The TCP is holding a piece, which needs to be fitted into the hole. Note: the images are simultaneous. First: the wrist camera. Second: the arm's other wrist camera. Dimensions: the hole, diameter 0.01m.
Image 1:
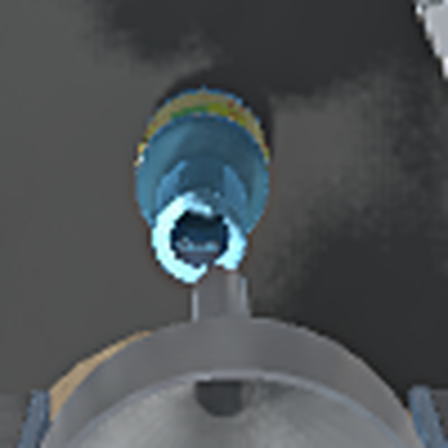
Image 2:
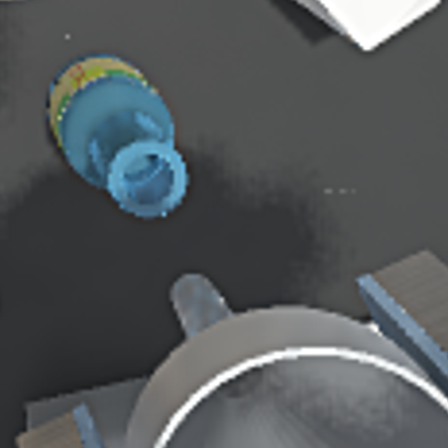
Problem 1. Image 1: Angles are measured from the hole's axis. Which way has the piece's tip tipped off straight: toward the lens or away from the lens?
Toward the lens, by 3°.
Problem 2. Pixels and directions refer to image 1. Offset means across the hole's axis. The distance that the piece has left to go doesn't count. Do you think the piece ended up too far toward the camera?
Yes
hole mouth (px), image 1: (199, 237)
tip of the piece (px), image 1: (219, 290)
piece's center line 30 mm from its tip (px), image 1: (225, 409)
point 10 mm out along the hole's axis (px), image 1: (198, 260)
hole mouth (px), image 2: (148, 179)
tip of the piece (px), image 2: (193, 295)
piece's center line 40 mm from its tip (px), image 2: (267, 431)
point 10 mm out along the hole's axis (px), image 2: (160, 198)
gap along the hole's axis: 35.4 mm
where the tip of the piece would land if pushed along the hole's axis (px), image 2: (143, 211)
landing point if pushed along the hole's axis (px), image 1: (220, 204)
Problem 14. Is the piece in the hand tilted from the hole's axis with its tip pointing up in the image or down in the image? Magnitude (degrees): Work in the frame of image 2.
down, 2 degrees
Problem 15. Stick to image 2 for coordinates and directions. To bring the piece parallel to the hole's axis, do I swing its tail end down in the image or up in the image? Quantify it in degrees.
down, 2 degrees
